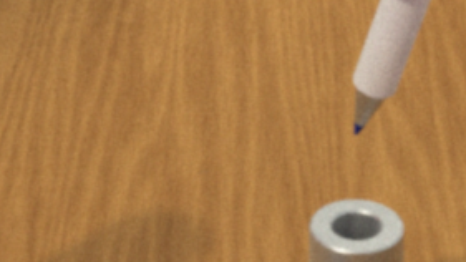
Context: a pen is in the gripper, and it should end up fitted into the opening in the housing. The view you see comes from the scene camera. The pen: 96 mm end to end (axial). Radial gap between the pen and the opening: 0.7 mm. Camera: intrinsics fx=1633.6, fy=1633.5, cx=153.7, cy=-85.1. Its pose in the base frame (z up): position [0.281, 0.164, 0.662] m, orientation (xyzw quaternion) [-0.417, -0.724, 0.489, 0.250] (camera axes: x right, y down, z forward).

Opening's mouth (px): (356, 224)
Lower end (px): (355, 133)
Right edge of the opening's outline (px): (381, 225)
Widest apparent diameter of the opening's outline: 50 px
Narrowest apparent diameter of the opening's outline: 28 px
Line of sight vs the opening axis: 56°
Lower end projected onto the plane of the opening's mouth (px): (355, 221)
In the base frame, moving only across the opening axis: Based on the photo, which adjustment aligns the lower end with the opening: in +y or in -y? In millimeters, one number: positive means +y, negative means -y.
0.7
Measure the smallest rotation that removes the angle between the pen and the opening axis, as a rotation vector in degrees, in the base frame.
[18, -3, 0]
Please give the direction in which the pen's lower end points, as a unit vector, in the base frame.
[-0.04, -0.31, -0.95]
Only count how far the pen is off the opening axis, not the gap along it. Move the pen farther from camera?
No
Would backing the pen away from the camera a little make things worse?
Yes
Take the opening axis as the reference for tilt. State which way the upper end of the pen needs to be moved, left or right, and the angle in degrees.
Left, 15 degrees
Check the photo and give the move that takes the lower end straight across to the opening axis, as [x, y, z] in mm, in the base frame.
[0.9, 0.7, 0.0]
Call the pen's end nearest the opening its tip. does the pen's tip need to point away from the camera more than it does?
no
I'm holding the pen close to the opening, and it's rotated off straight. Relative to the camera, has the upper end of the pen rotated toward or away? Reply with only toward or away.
toward
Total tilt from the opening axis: 18°
